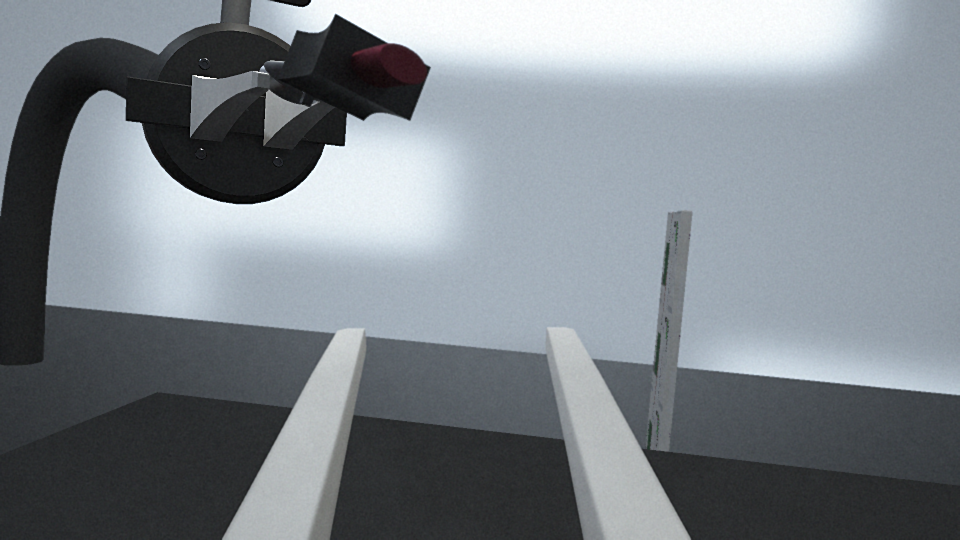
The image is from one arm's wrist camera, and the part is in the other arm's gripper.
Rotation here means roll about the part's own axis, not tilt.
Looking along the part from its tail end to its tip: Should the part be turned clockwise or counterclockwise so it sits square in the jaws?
Clockwise
